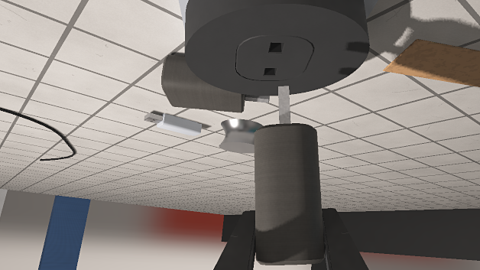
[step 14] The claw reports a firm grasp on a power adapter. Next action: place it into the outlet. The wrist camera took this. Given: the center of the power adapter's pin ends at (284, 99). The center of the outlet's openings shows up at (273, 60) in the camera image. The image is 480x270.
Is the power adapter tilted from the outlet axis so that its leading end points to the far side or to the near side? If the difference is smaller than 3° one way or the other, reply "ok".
ok

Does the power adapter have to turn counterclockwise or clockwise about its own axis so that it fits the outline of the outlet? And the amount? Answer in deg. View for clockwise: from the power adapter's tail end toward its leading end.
11° clockwise

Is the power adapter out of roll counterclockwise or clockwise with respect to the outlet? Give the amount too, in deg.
11° counterclockwise

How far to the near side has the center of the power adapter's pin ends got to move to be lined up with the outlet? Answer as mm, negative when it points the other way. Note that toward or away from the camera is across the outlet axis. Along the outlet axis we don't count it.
-9.1

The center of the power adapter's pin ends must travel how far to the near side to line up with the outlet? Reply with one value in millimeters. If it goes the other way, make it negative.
-9.1

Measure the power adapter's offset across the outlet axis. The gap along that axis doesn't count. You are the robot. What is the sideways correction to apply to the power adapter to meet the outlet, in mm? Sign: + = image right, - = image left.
-3.9 mm

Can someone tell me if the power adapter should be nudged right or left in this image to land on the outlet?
It should be nudged left.
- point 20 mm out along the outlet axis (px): (275, 102)
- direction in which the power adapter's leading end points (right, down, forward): [-0.03, -0.97, 0.25]
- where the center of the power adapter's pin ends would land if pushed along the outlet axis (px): (281, 50)
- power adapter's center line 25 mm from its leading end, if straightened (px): (288, 159)
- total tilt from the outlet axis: 1°
